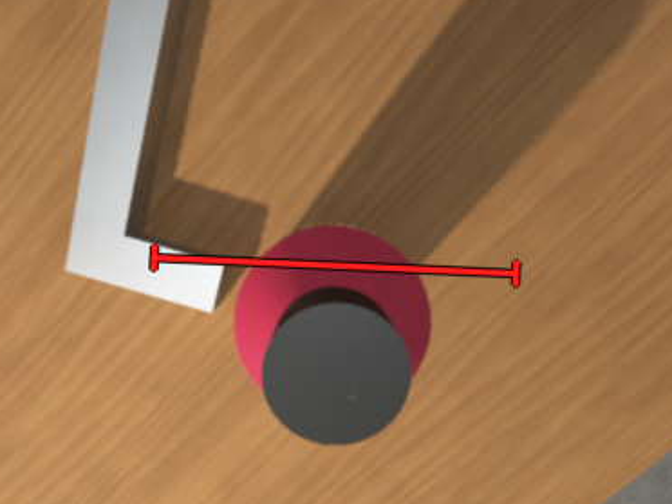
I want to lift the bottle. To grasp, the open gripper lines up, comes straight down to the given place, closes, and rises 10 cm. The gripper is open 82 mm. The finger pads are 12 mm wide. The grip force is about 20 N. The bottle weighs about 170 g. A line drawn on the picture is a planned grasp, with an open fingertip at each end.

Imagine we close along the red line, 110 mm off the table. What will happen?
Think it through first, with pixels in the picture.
Open fingertips: [154, 257] and [515, 273]
Way in: clear.
The fingers overlap it by 25 mm from their tips.
They meet a corner or a slope.
That's too steep for friction to hold.
Answer: It slips out as the fingers close.
